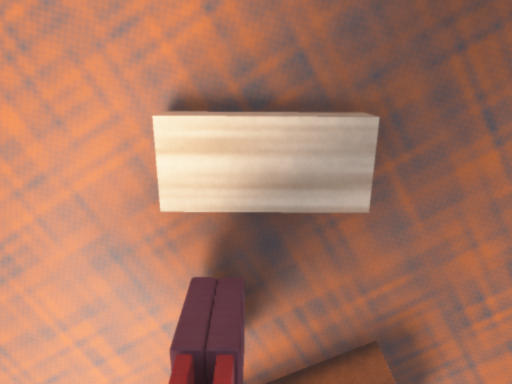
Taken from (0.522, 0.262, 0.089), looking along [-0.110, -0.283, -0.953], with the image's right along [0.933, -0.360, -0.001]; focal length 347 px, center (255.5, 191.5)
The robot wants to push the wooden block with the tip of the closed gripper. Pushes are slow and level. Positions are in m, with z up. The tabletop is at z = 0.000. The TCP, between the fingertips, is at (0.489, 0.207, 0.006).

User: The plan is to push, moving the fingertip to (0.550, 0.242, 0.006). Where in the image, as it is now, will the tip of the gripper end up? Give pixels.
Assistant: (399, 120)

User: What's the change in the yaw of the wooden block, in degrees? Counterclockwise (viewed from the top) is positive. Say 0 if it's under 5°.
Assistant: 42
